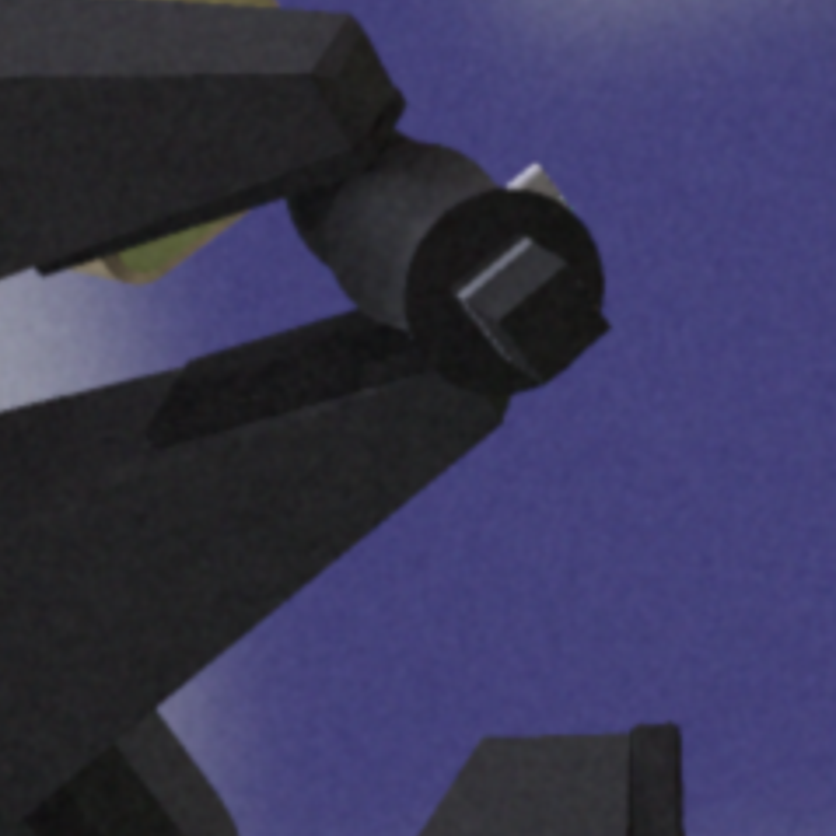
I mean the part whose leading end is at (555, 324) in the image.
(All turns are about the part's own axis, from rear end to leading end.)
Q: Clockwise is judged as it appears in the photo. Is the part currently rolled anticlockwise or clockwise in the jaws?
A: anticlockwise
